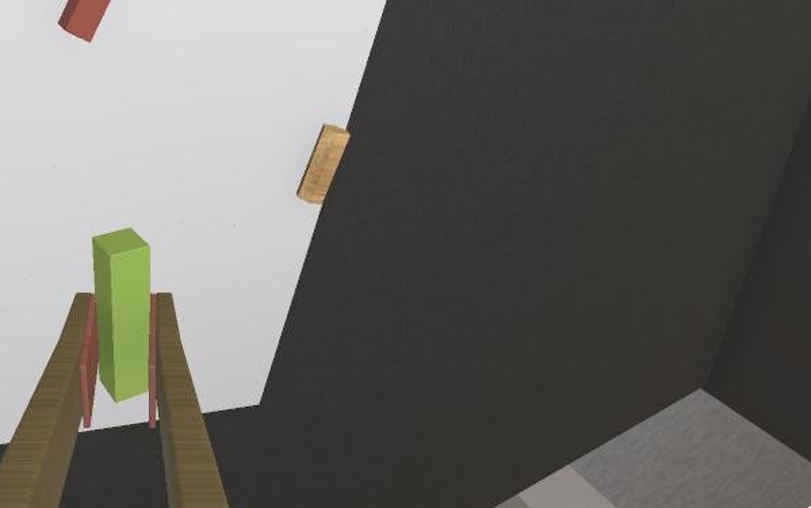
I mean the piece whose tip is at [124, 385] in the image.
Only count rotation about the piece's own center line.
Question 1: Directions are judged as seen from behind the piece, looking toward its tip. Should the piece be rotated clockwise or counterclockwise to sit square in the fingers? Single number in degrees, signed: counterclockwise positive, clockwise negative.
-29

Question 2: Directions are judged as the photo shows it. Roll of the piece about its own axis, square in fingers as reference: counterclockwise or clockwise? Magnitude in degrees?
29° counterclockwise

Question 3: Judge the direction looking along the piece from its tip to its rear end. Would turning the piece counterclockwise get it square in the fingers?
yes
